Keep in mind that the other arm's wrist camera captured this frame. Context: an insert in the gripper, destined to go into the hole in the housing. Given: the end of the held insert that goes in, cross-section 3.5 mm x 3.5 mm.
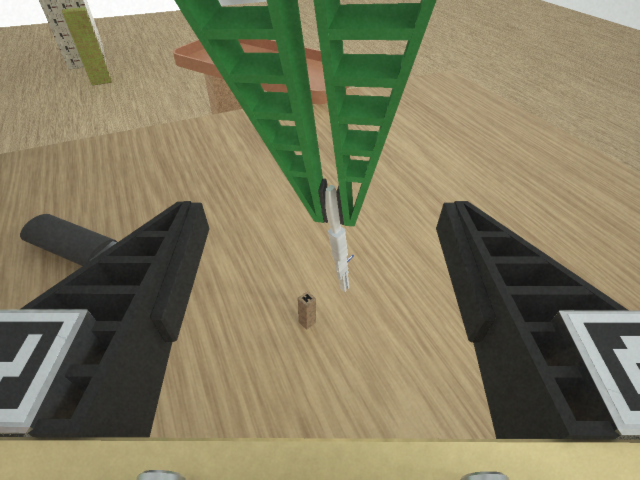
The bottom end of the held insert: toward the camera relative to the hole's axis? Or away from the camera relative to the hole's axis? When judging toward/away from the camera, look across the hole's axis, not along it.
Away
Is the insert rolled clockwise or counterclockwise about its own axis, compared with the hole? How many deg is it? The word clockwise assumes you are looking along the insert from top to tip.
Hard to tell from this view: somewhere between 16 degrees clockwise and 26 degrees counterclockwise. I'd look again from closer, or from another side.
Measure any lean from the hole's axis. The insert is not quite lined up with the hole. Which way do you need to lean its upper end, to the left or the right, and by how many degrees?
To the right, 8°
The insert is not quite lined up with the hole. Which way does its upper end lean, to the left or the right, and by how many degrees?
To the left, 8°
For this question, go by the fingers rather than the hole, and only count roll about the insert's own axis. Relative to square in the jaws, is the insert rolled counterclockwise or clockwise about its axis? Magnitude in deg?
Can't tell exactly from this view: probably between 67 degrees clockwise and 25 degrees clockwise. A closer look or another angle would help.
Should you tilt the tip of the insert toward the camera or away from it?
toward
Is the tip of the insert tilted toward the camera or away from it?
away
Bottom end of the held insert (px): [344, 288]
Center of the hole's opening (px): [306, 298]
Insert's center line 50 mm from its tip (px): [336, 230]
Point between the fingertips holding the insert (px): [335, 218]
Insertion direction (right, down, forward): [-0.02, 0.71, 0.70]
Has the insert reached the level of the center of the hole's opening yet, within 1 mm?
Yes
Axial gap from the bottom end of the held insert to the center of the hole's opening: 0.5 mm
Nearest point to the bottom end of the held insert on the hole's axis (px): [306, 297]
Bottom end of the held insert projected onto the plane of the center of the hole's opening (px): [344, 288]
